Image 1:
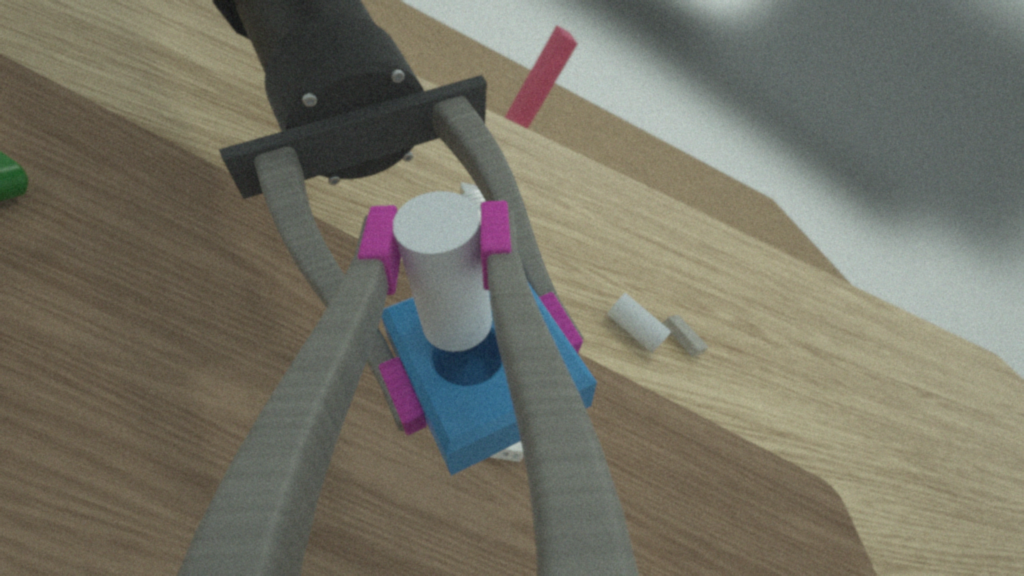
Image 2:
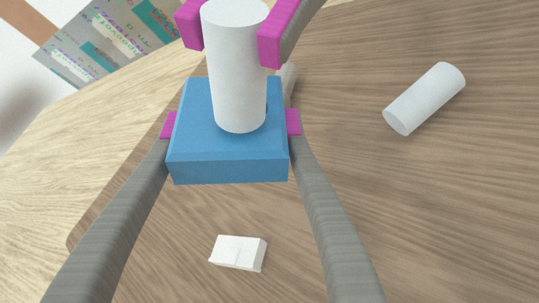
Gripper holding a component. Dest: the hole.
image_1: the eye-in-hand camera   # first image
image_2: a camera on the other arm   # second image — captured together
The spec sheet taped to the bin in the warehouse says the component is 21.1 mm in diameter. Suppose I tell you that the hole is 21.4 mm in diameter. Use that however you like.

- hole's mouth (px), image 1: (467, 352)
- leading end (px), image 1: (457, 321)
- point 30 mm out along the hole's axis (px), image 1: (460, 291)
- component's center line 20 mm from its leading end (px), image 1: (448, 280)
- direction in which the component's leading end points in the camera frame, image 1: [0.04, 0.61, 0.79]
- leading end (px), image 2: (240, 115)
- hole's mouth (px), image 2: (243, 106)
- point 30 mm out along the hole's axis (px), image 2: (238, 43)
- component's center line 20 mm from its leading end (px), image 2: (238, 74)
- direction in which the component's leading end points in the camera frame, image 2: [-0.04, 0.65, 0.76]
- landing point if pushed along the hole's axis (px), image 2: (240, 120)
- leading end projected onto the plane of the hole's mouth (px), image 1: (458, 327)
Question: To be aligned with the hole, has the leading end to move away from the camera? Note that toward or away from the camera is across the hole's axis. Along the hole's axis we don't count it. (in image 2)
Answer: yes
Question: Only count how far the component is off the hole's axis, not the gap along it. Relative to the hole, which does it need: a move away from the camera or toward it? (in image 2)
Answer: away
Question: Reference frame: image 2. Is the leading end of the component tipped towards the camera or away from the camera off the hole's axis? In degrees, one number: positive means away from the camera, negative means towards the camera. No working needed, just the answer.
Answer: +1.2
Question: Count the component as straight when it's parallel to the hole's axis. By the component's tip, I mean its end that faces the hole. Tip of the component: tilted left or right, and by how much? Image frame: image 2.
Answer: Left by 2.2°
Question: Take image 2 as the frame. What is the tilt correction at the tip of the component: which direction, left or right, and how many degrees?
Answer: Right, 2.2°
